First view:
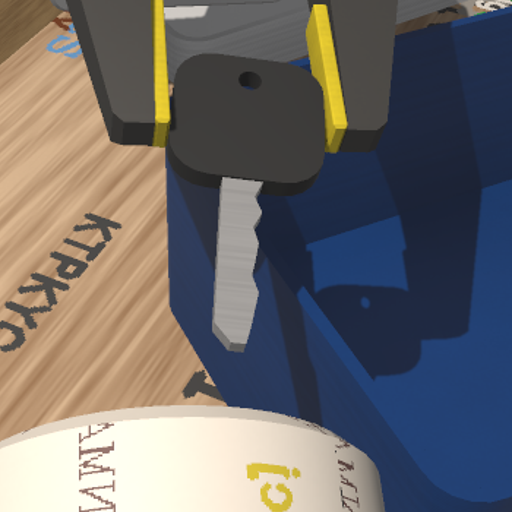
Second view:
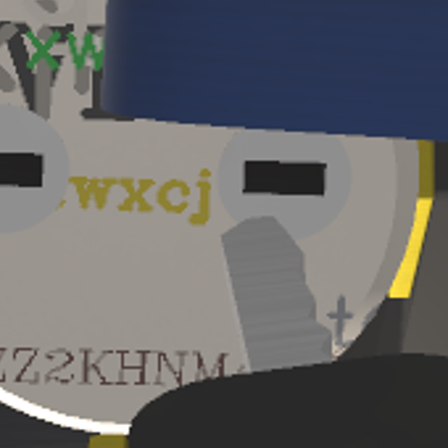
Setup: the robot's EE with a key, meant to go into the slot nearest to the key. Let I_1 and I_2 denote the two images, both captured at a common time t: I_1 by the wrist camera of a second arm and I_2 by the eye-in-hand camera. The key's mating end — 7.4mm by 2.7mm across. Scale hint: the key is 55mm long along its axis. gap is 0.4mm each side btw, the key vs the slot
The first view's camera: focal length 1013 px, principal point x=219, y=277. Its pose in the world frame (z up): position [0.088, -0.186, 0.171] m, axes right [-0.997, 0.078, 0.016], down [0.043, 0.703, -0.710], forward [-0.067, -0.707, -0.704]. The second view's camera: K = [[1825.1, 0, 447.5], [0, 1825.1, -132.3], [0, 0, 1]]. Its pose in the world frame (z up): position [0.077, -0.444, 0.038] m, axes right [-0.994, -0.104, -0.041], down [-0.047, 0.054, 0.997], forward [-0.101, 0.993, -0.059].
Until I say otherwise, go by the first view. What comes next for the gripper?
Tilt the key's tail end 7 deg left, pivoting on its tip. Twist it 6 deg clockwise, as seen from its tail end. Move the key 3 mm right and 3 mm closer to the camera. Then guide it straight in.
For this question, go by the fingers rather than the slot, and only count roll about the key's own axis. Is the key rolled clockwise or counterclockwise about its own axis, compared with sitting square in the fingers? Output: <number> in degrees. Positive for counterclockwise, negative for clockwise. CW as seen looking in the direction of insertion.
0
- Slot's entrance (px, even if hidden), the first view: x=269, y=483
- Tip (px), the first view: x=237, y=347
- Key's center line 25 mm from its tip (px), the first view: x=243, y=206
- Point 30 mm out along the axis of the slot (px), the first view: x=249, y=287
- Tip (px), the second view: x=260, y=231
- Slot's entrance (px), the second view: x=284, y=178
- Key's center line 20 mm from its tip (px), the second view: x=289, y=332
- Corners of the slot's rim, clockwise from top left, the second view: x=244, y=160, x=326, y=162, x=324, y=195, x=242, y=193
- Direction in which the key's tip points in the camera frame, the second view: [-0.21, -0.20, 0.96]
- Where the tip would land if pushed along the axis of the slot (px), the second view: x=262, y=146
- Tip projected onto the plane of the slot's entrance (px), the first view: x=250, y=492
